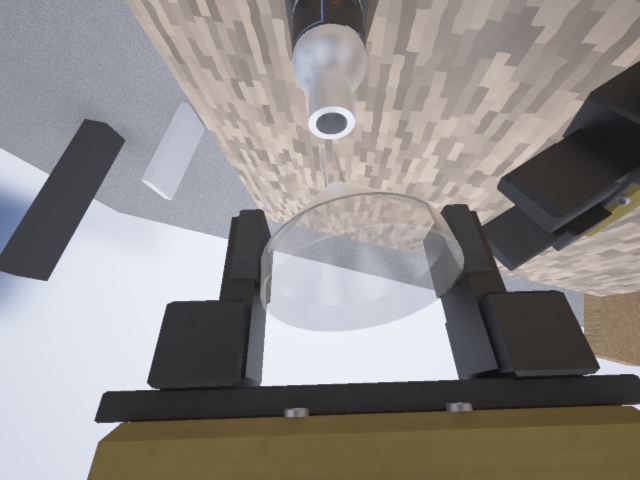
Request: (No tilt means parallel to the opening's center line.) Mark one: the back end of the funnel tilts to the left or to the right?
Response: right
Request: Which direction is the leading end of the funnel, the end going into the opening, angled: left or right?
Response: left
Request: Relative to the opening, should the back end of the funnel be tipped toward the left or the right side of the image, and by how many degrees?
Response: Toward the left side, 7 degrees
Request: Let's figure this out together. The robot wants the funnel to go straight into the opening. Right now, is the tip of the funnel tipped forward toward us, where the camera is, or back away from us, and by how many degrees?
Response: Back away from us, 21 degrees.
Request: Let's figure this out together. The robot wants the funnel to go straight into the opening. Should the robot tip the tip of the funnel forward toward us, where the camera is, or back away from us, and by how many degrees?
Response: Forward toward us, 21 degrees.
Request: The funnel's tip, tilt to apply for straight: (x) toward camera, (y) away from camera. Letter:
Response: x
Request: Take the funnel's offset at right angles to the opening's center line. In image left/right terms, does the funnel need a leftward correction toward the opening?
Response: No
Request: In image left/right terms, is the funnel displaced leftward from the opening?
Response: Yes
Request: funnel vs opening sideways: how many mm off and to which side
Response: 2.3 mm, left
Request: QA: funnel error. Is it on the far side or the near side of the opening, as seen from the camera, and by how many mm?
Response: Far side, 2.9 mm
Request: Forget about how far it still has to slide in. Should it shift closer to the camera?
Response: Yes
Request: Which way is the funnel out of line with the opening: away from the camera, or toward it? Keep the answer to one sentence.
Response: It is out of line away from the camera.
